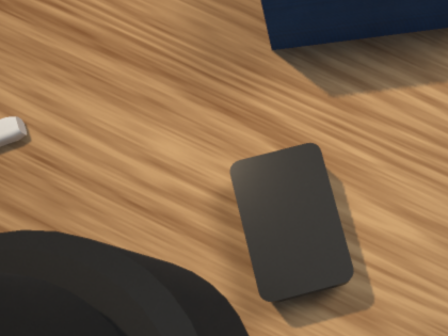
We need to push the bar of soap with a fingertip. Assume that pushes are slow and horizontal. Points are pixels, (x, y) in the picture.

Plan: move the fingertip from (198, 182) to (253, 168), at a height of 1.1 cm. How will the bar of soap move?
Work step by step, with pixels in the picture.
In the picture, it goes mostly right.
The center of mass is at (292, 224).
The push's line passes above the center of mass.
Pushing right, above the center of mass, turns it clockwise.
Answer: It slides, and turns clockwise by about 15° (seen from above).
